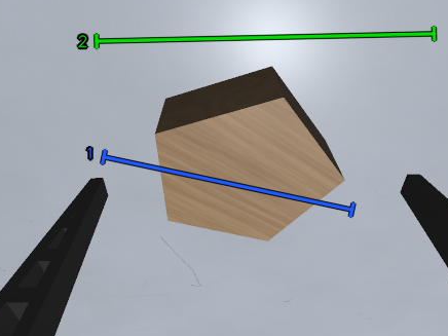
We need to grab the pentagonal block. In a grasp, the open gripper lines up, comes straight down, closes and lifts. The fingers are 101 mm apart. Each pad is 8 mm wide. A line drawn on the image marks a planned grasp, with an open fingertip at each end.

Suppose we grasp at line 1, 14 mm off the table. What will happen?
It's held firmly, and lifts cleanly.
